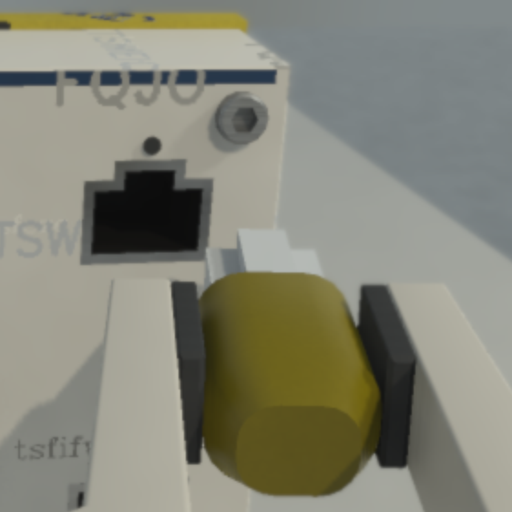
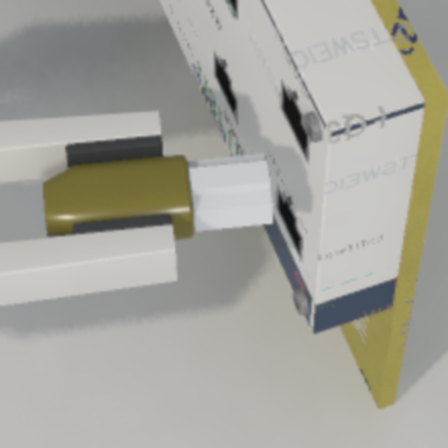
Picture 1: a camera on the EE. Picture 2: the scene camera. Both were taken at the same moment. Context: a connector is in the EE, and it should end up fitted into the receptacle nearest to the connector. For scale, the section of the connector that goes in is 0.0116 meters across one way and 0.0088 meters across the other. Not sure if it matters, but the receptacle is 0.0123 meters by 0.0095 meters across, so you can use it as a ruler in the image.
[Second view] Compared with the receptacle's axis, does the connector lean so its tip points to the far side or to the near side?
near side
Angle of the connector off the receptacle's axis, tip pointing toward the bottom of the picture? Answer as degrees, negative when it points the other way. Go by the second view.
12
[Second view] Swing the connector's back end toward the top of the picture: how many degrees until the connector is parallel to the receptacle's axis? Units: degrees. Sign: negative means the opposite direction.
-12
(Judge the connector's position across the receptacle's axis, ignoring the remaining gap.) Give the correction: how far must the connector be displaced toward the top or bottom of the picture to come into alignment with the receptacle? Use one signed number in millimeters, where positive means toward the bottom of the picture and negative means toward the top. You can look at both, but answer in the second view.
-10.5 mm
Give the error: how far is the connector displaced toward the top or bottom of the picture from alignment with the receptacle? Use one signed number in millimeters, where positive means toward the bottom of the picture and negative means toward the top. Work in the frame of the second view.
+10.5 mm
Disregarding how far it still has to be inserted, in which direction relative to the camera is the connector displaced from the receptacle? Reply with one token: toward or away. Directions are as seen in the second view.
toward
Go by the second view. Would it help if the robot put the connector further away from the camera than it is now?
Yes
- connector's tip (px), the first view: (258, 277)
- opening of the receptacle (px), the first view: (146, 221)
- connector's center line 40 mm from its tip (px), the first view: (296, 440)
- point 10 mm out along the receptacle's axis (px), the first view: (171, 251)
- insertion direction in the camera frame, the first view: [-0.22, -0.37, 0.90]
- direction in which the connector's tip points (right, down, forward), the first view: [0.03, -0.37, 0.93]
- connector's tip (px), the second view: (269, 188)
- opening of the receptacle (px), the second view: (295, 121)
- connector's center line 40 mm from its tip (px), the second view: (57, 209)
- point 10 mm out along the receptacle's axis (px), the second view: (246, 137)
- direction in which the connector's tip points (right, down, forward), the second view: [0.99, -0.10, 0.07]
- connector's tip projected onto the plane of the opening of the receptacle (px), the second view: (314, 173)
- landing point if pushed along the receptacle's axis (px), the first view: (232, 248)
